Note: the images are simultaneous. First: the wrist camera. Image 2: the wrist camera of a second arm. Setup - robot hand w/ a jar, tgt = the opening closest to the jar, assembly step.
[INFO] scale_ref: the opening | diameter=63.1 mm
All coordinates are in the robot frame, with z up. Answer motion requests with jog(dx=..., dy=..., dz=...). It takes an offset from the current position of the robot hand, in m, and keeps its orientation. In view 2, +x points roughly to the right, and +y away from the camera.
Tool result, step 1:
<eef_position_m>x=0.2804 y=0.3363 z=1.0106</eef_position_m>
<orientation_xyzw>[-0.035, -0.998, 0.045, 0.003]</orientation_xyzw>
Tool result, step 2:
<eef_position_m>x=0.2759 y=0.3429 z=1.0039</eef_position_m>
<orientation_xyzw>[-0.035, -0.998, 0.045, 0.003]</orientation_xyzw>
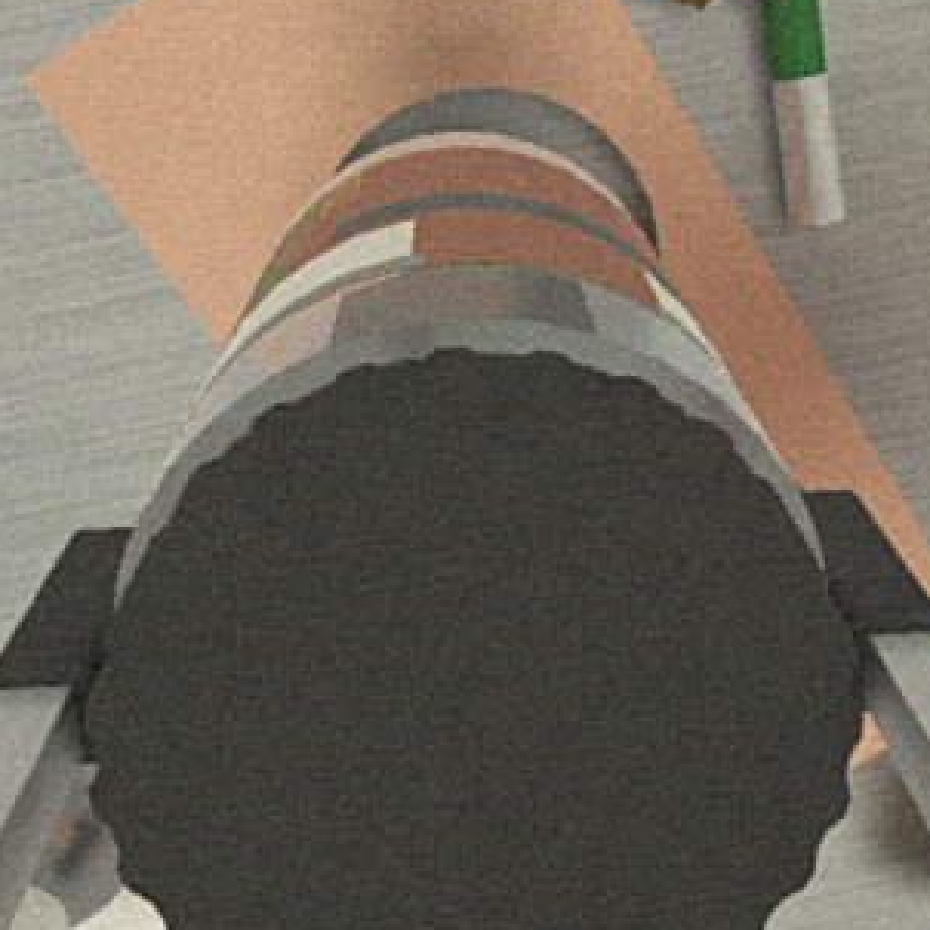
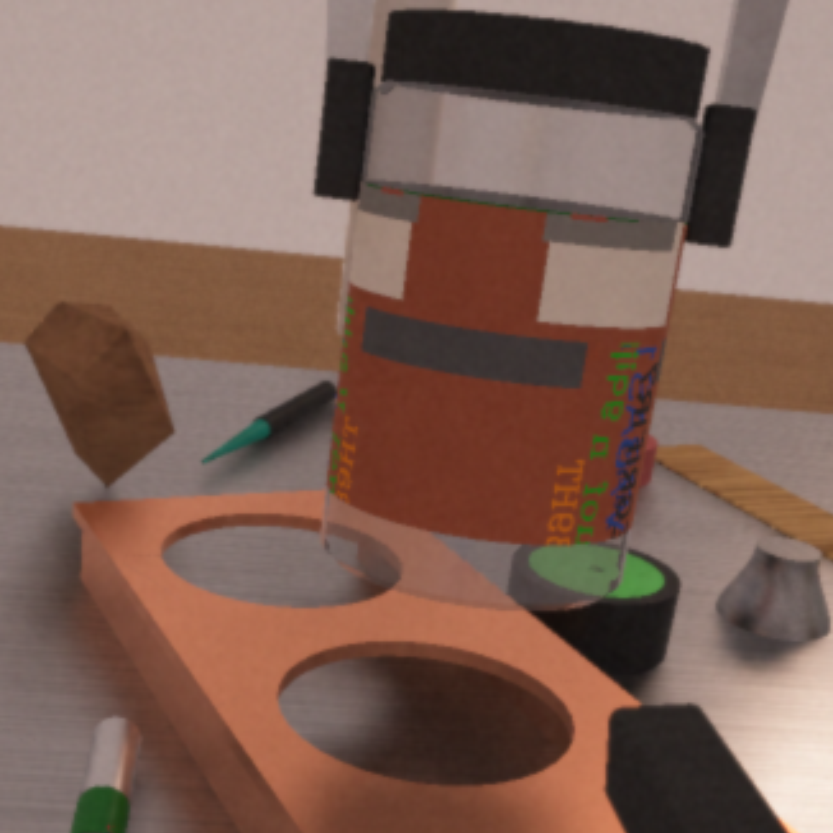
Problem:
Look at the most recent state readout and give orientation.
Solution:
[-0.035, -0.998, 0.045, 0.003]

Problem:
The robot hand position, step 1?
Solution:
x=0.2804 y=0.3363 z=1.0106

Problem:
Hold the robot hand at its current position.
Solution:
jog(dx=0.0000, dy=0.0000, dz=0.0000)

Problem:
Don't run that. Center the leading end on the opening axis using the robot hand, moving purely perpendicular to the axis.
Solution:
jog(dx=-0.0049, dy=-0.0035, dz=0.0000)
